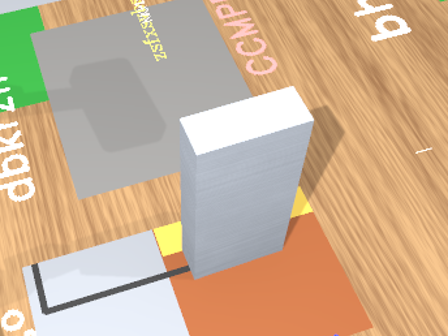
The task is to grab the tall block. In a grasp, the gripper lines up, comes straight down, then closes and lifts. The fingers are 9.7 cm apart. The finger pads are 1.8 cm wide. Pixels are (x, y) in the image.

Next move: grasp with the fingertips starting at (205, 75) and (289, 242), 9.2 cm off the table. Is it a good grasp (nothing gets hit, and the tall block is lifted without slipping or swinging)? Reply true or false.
true
